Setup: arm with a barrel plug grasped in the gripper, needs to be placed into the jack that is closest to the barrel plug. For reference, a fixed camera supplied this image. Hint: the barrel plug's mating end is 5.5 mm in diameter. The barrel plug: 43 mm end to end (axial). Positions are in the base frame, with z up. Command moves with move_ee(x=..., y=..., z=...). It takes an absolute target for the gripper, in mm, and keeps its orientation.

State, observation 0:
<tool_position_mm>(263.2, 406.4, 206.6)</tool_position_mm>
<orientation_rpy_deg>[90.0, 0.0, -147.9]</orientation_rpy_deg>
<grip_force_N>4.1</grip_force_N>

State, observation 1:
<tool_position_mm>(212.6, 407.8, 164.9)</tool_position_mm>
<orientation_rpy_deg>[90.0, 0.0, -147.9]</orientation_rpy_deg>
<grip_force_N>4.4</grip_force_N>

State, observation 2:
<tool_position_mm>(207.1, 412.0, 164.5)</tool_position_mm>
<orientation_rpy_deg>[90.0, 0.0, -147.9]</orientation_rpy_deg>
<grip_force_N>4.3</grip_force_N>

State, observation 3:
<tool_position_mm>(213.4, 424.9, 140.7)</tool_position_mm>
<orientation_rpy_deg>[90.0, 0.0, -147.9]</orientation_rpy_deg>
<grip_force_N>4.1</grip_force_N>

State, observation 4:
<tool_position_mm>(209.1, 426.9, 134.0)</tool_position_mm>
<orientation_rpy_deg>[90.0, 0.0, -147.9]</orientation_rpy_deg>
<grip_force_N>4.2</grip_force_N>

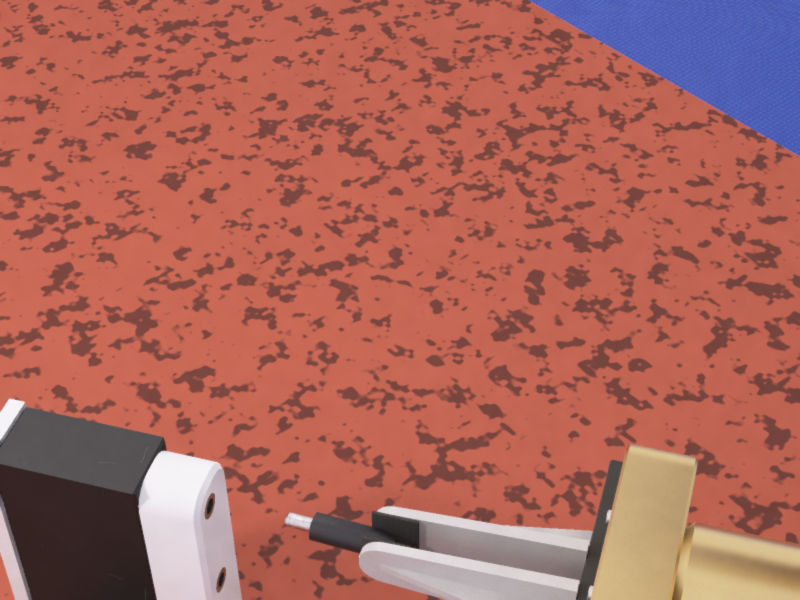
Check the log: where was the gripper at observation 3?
(213.4, 424.9, 140.7)
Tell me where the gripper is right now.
(209.1, 426.9, 134.0)
